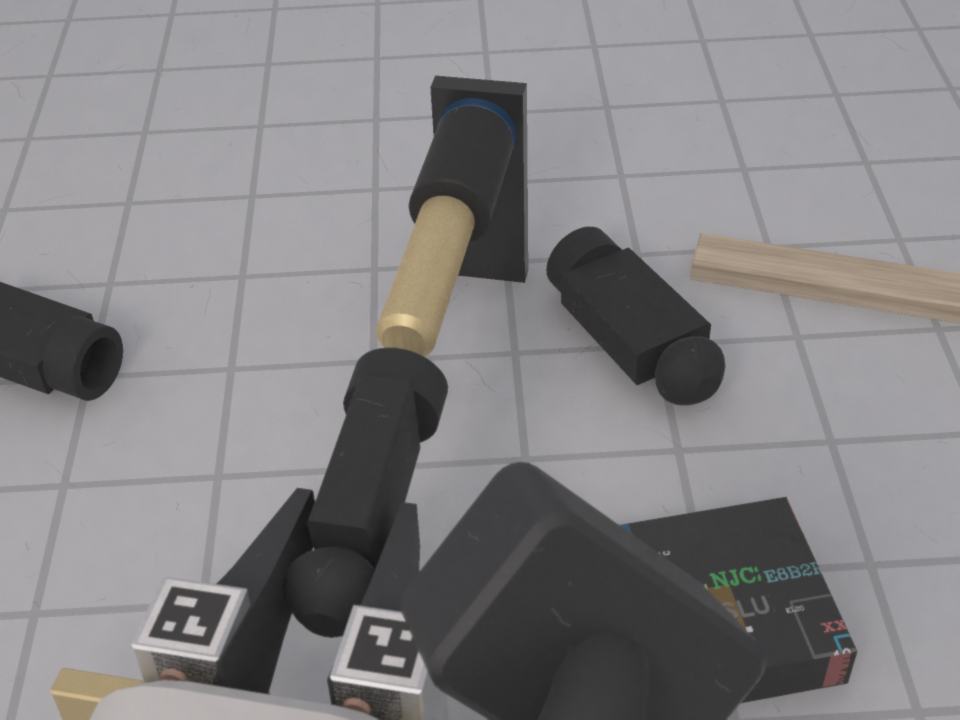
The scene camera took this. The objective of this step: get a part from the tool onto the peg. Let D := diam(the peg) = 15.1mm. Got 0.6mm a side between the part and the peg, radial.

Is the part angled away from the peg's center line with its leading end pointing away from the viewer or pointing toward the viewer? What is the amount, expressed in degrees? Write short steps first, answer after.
Leading end at (401, 379)
50 mm back along its center line: (346, 553)
If it were straight, that would be at (345, 544)
The difference has a component of 8.7 px away from the viewer
At about 2.74 px/mm, that's 8.7 / 2.74 = 3.2 mm
Its tail end leans asin(3.2 / 50) = 4° that way, so its leading end points toward the viewer
Final answer: 4 degrees toward
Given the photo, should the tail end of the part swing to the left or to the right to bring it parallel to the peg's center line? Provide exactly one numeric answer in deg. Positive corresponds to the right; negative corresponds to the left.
-1
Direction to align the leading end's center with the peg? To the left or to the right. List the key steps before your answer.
Leading end at (401, 379), peg at (403, 342)
Gap along the axis ≈ 12.6 mm
Pushed straight on, it lands at (414, 343)
Its miss has a component of 10.2 px to the right
Scale that way ≈ 4.11 px/mm
Offset = 10.2 / 4.11 = 2.5 mm
Final answer: left
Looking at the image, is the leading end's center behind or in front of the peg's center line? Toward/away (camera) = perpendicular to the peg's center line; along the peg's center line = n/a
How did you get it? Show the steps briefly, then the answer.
Leading end at (401, 379), peg at (403, 342)
Gap along the axis ≈ 12.6 mm
Pushed straight on, it lands at (414, 343)
Its miss has a component of 2.2 px toward the viewer
Scale that way ≈ 2.85 px/mm
Offset = 2.2 / 2.85 = 0.8 mm
Final answer: in front
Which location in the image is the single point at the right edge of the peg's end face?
(425, 349)
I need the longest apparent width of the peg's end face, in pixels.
45
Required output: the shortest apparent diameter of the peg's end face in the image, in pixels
31
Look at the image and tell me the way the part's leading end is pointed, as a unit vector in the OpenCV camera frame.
[0.20, -0.74, 0.65]
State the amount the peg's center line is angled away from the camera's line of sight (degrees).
46
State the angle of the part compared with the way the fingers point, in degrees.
6
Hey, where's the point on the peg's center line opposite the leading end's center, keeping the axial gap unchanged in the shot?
(391, 378)
